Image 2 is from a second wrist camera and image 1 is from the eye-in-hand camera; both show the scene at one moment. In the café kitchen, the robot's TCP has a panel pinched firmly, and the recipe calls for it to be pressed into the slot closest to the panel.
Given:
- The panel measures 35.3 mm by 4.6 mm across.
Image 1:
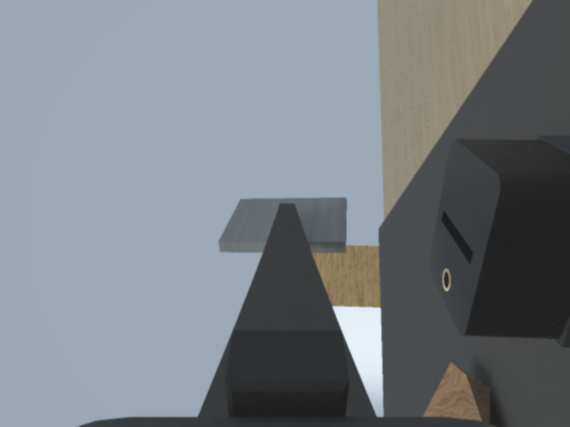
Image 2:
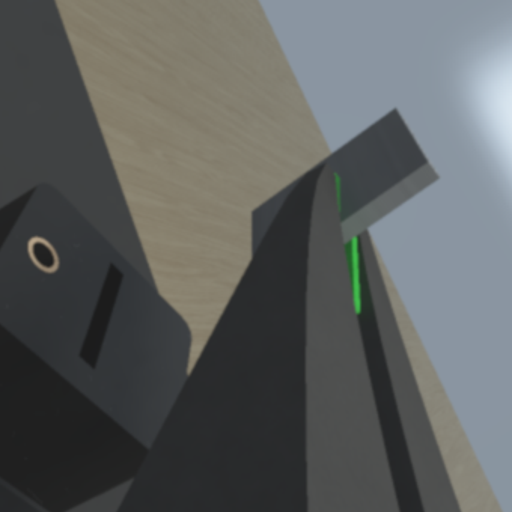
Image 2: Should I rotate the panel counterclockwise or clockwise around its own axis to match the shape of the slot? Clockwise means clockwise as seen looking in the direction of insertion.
counterclockwise

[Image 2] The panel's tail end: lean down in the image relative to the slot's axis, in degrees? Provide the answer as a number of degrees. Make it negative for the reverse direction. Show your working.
Leading end at [257, 251]
30 mm back along its center line: [359, 179]
If it were straight, that would be at [366, 190]
The difference has a component of 13.4 px up in the image
At about 4.36 px/mm, that's 13.4 / 4.36 = 3.1 mm
Its tail end leans asin(3.1 / 30) = 6° that way, so its leading end points down in the image
So: -6
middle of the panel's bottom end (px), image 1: [346, 222]
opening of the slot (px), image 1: [455, 234]
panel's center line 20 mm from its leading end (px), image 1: [294, 223]
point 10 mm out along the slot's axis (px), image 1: [429, 234]
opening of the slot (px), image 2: [103, 311]
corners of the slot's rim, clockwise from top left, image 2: [110, 261], [123, 274], [94, 370], [78, 356]
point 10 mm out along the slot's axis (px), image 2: [135, 293]
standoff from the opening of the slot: 42.8 mm
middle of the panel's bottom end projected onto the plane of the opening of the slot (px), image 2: [115, 330]
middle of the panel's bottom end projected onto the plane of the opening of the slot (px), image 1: [459, 225]

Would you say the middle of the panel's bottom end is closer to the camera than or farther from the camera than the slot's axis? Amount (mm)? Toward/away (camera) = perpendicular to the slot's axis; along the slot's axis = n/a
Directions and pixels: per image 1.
4.2 mm closer

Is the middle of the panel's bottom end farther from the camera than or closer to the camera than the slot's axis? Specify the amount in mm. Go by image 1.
4.2 mm closer

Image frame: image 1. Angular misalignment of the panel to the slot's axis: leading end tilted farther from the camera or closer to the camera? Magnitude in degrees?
6° closer

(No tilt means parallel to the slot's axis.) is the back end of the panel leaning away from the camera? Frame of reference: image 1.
yes

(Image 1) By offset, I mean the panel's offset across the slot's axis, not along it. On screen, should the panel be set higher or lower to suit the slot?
lower

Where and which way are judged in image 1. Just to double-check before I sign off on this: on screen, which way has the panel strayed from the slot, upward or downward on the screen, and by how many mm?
Upward, 3.7 mm
